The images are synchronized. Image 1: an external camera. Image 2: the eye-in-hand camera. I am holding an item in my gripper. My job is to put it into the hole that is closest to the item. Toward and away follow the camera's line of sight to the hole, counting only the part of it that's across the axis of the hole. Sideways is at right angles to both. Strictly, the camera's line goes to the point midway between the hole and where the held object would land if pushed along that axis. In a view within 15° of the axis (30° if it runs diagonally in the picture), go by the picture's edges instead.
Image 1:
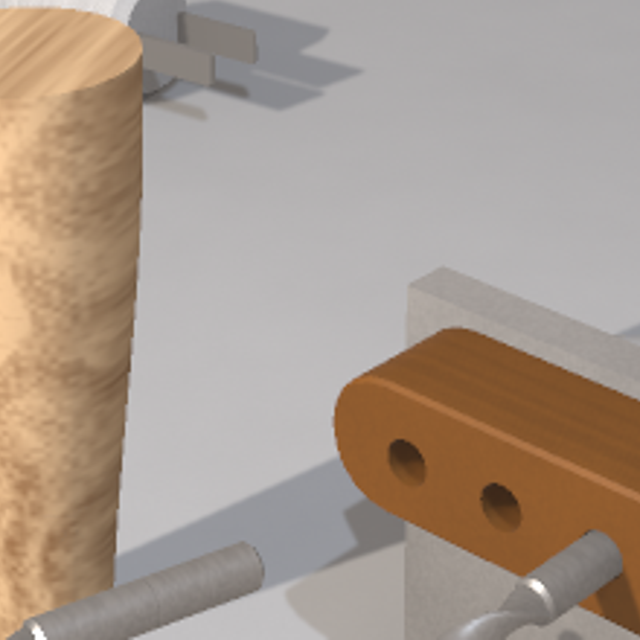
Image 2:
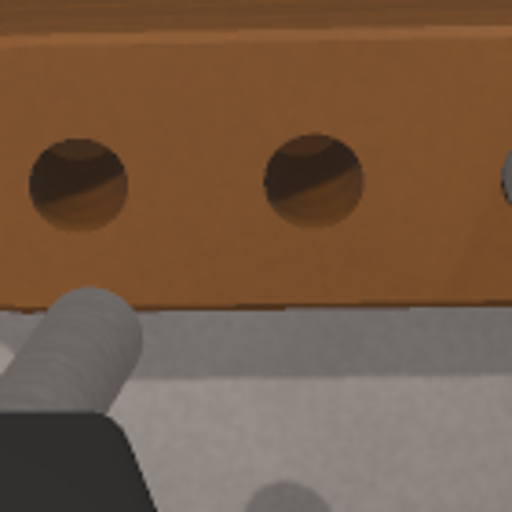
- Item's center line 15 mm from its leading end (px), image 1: (131, 609)
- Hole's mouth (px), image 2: (78, 185)
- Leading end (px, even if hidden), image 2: (94, 334)
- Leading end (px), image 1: (252, 565)
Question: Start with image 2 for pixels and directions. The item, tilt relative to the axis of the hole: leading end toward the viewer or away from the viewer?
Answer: Away
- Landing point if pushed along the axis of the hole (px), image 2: (93, 188)
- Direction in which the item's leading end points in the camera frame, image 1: [0.78, -0.16, 0.61]
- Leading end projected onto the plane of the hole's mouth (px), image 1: (412, 467)
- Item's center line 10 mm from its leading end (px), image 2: (56, 391)
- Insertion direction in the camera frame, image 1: [0.64, -0.25, 0.72]
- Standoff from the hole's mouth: 26 mm
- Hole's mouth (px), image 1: (406, 463)
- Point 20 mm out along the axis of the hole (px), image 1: (284, 537)
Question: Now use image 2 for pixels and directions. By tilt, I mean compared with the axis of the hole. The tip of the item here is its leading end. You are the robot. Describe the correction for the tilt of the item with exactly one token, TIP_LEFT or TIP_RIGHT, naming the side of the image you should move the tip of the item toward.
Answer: TIP_LEFT
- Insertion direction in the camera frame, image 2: [0.06, -0.24, 0.97]
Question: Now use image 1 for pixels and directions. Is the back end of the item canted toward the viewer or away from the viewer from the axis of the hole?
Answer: Away
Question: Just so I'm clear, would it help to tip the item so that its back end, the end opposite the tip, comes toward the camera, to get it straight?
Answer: Yes
